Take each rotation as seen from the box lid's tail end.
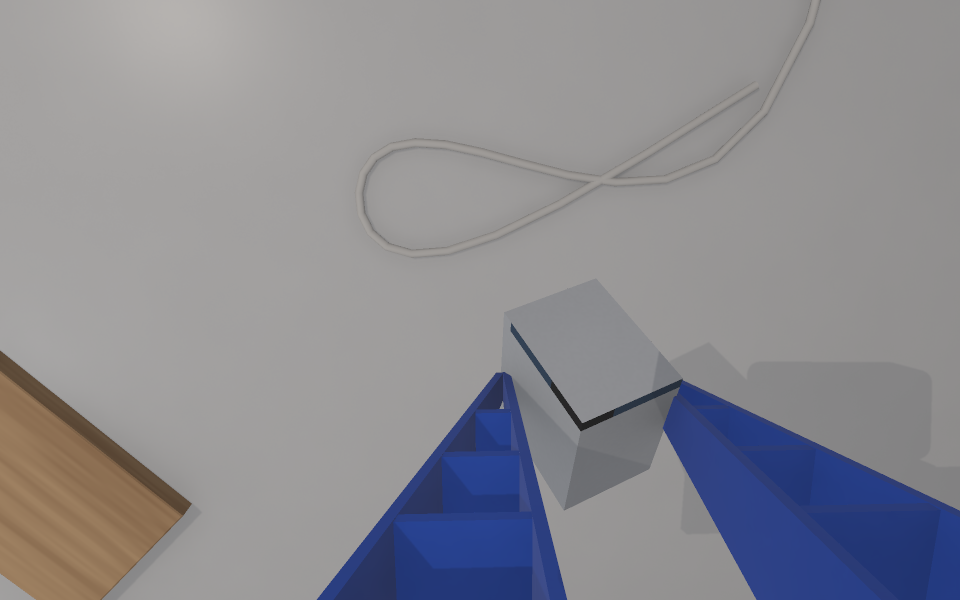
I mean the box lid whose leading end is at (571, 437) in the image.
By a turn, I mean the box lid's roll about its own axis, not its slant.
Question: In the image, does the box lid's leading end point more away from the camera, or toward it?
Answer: Away
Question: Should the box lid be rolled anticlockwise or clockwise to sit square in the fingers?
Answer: Clockwise
